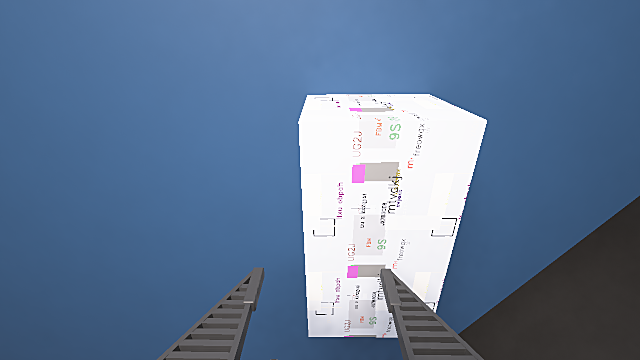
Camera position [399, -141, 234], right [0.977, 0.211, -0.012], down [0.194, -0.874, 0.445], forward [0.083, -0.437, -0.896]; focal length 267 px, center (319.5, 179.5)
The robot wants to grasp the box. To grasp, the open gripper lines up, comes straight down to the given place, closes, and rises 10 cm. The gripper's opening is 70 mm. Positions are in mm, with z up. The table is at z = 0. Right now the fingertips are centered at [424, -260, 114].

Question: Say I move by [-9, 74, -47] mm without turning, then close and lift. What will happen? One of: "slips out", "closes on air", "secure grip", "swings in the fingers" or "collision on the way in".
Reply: collision on the way in

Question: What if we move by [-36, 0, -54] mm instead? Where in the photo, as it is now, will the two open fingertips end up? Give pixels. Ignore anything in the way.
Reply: [232, 211] and [322, 212]

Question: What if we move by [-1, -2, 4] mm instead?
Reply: [260, 279] and [378, 280]

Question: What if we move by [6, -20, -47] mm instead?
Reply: [280, 246] and [368, 247]

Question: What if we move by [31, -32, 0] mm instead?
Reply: [305, 313] and [410, 315]
